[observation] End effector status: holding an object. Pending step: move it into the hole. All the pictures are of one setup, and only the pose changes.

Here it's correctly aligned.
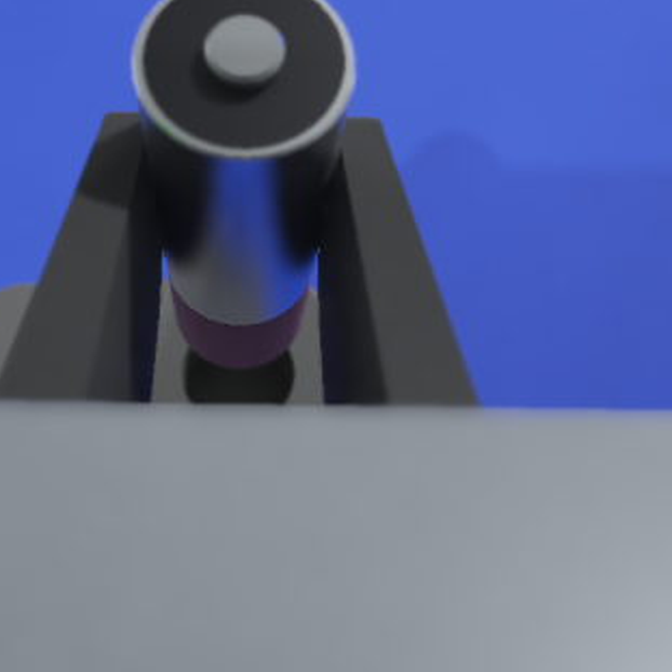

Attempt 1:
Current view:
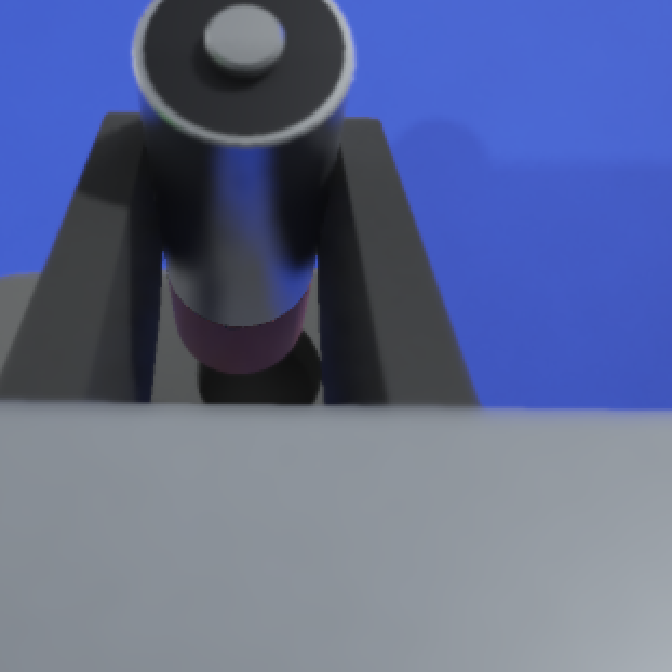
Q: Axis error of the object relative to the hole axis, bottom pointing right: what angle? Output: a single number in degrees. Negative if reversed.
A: 0
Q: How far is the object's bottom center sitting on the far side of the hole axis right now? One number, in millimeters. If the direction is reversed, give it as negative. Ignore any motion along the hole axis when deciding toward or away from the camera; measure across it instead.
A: +2.6
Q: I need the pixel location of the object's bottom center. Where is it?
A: [239, 312]
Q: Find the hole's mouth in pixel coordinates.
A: [259, 371]

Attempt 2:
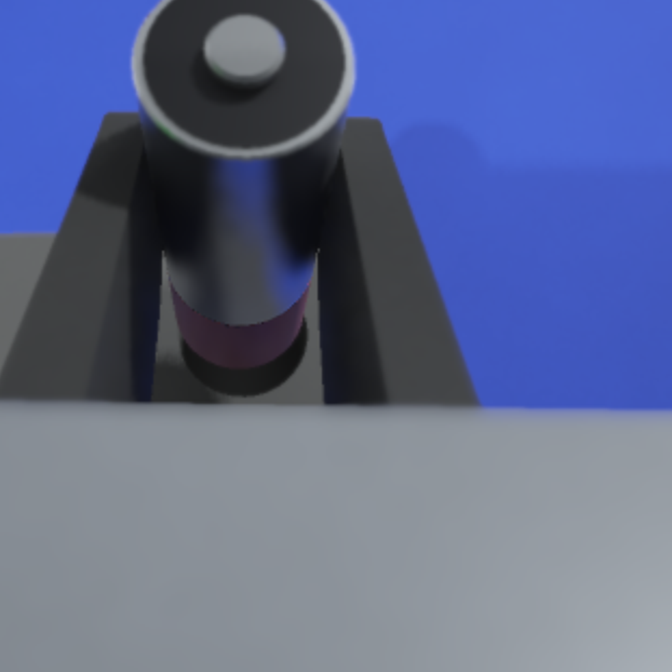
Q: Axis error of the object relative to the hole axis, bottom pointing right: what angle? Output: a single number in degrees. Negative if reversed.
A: 0
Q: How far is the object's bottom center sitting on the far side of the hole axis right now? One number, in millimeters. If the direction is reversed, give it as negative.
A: -0.1
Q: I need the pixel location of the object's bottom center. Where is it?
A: [239, 306]
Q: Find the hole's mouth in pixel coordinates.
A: [243, 333]

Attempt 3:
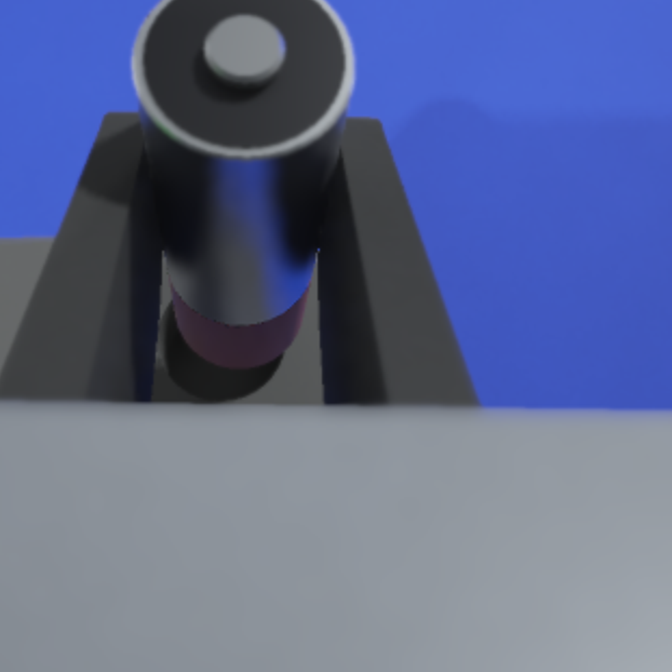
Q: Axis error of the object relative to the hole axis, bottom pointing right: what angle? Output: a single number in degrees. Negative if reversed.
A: -2
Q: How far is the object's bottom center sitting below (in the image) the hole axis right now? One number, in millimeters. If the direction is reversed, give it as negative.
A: -0.7
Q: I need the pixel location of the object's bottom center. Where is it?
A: [239, 306]
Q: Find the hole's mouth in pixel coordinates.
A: [221, 337]

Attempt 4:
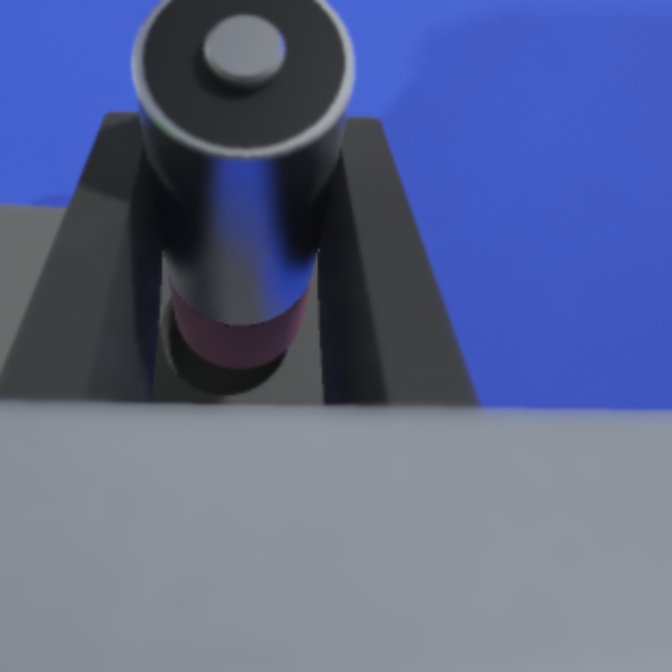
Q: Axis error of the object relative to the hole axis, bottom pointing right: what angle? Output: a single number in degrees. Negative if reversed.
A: -1
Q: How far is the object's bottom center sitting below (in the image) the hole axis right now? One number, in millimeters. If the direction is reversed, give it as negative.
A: -1.2
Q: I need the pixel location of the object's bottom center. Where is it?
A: [239, 306]
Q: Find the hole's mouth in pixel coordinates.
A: [225, 330]

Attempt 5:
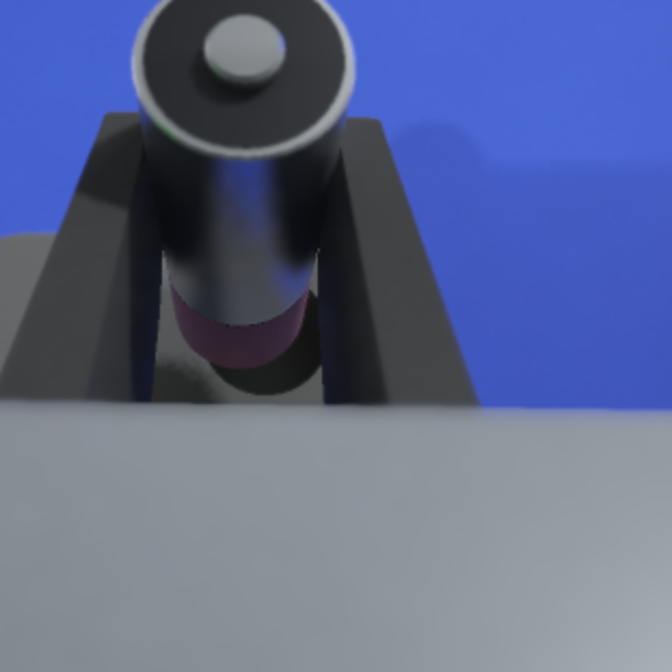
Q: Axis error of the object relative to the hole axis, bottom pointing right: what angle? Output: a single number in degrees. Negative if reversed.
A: 0
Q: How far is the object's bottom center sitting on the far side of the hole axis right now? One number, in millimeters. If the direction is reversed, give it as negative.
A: -0.5
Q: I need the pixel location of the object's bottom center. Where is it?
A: [239, 306]
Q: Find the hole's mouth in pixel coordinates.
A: [265, 332]

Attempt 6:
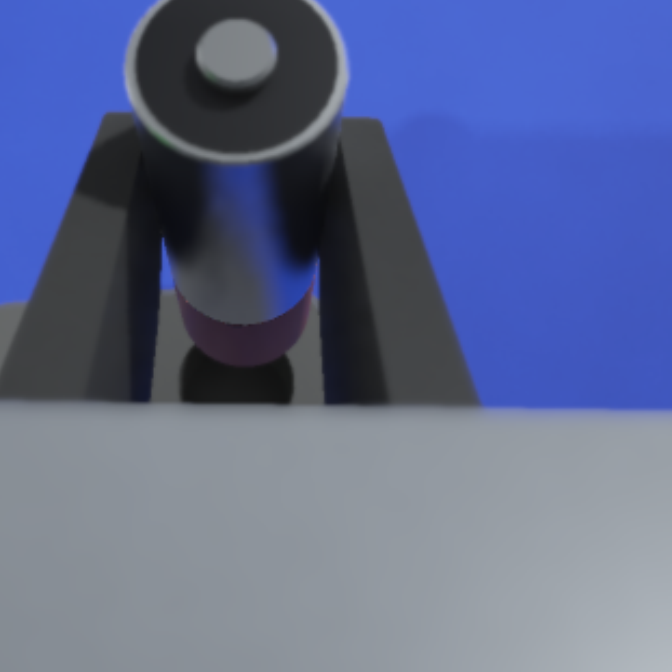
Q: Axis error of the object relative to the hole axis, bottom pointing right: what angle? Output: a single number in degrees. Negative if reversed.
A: +1
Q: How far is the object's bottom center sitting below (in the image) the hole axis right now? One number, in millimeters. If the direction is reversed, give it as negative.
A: -2.9
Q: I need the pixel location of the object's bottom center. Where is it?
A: [245, 304]
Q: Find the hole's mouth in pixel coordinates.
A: [236, 382]
